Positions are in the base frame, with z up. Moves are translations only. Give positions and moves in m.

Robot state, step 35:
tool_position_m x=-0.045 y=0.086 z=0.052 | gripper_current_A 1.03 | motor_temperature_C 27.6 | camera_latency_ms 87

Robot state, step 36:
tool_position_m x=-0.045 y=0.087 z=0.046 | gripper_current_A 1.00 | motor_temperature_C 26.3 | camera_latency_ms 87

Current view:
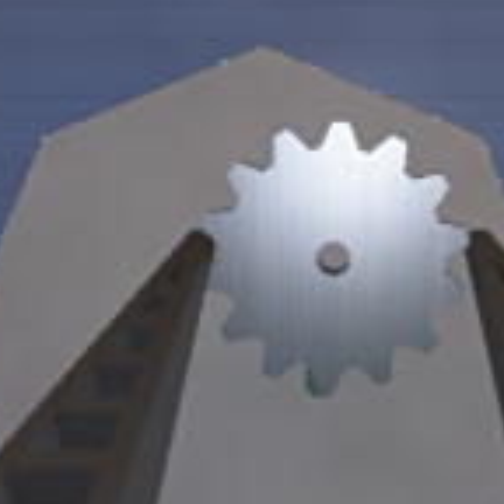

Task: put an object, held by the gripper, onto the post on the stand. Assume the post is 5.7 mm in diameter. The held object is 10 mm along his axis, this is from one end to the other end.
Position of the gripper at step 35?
x=-0.045 y=0.086 z=0.052
